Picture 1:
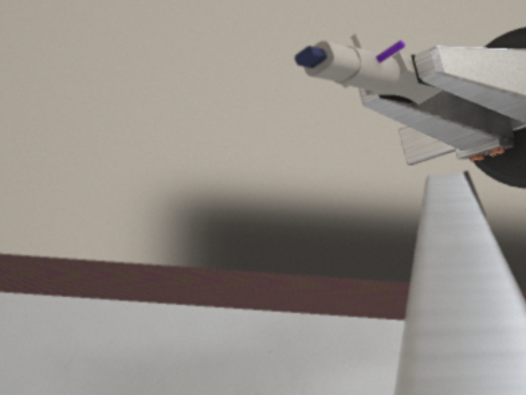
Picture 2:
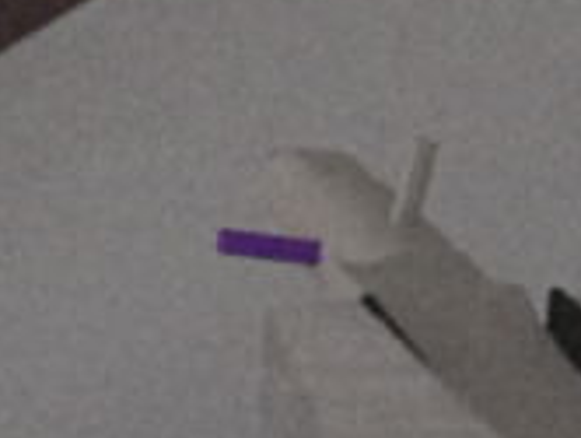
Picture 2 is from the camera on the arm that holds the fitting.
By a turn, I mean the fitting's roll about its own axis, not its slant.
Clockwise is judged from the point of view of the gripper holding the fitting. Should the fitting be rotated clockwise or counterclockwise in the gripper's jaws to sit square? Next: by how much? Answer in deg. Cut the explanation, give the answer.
10 degrees counterclockwise
